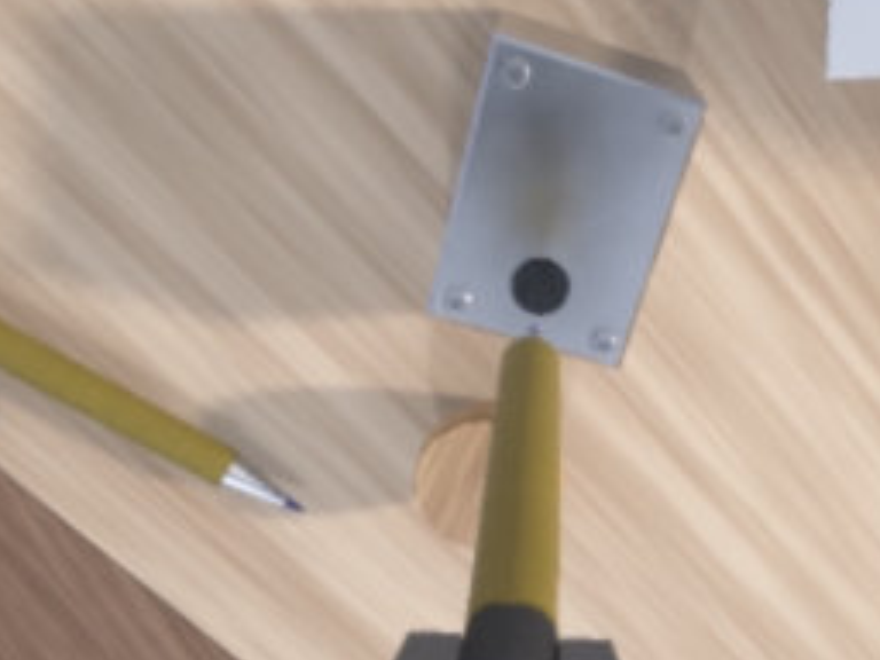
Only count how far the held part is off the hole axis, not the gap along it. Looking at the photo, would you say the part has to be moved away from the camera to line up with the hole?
No
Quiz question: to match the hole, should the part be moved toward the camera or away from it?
Toward it
